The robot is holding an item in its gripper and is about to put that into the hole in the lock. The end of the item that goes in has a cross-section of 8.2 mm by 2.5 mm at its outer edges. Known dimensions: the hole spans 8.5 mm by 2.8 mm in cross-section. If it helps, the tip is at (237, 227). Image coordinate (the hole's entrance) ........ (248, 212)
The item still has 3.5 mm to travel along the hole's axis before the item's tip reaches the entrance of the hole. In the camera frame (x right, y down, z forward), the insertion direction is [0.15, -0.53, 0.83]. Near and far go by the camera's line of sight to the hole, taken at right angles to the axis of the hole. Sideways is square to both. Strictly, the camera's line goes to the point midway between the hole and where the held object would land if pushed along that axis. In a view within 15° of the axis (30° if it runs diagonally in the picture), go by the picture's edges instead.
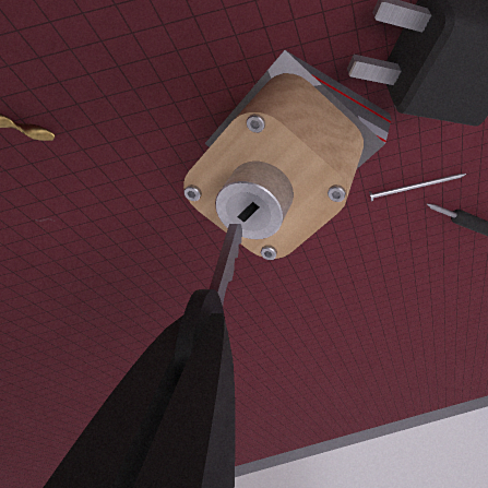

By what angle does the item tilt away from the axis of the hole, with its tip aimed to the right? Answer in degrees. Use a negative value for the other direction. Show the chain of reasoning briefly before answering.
Tip at (237, 227)
30 mm back along its center line: (214, 305)
If it were straight, that would be at (195, 295)
The difference has a component of 21.7 px to the right
At about 3.98 px/mm, that's 21.7 / 3.98 = 5.5 mm
Its rear end leans asin(5.5 / 30) = 11° that way, so its tip points to the left
Answer: -11
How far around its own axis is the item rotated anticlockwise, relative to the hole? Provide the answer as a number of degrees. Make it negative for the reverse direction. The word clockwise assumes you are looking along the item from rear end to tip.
42
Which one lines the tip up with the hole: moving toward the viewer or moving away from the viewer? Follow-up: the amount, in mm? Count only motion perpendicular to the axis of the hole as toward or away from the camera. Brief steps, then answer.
Tip at (237, 227), hole at (248, 212)
Gap along the axis ≈ 3.5 mm
Pushed straight in, it lands at (241, 220)
Its miss has a component of 10.6 px away from the viewer
Scale that way ≈ 2.51 px/mm
Offset = 10.6 / 2.51 = 4.2 mm
Answer: 4.2 mm toward
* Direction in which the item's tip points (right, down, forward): [0.01, -0.63, 0.78]
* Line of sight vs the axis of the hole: 40°
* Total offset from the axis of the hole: 4.3 mm
